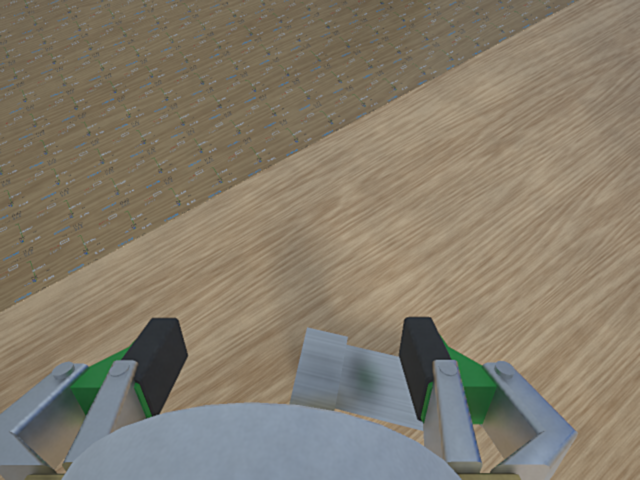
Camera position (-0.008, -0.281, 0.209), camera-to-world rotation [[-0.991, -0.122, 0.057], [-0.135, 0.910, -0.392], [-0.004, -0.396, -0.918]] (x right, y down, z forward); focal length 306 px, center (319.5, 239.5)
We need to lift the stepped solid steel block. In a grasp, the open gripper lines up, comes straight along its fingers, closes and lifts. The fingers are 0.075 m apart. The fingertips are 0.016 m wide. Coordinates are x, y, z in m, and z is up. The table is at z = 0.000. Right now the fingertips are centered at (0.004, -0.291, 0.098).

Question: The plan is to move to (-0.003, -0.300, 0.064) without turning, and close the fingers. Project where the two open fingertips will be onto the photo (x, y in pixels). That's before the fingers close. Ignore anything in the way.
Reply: (235, 327) and (398, 327)

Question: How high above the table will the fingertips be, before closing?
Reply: 0.064 m

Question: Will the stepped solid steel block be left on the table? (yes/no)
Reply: yes

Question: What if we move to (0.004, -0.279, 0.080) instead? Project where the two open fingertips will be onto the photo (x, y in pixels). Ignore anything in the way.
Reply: (194, 375) and (388, 374)

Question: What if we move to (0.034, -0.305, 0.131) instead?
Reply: (42, 255) and (316, 254)

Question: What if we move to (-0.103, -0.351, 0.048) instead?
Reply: (439, 262) and (574, 261)

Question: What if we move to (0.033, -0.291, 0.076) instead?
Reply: (138, 333) and (316, 332)
